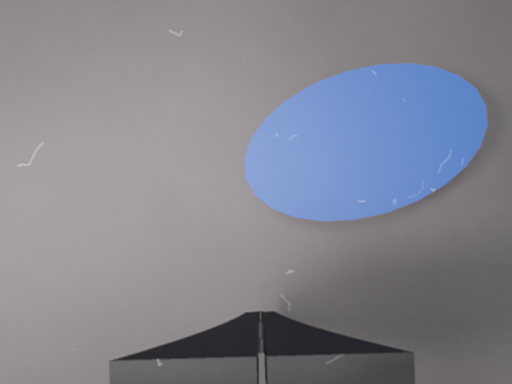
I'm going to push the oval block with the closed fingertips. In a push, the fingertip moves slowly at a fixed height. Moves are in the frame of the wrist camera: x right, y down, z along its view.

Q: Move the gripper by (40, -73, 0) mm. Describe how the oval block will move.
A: It slides along with almost no turn.

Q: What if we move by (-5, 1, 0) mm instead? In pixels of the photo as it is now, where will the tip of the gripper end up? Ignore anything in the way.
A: (248, 325)
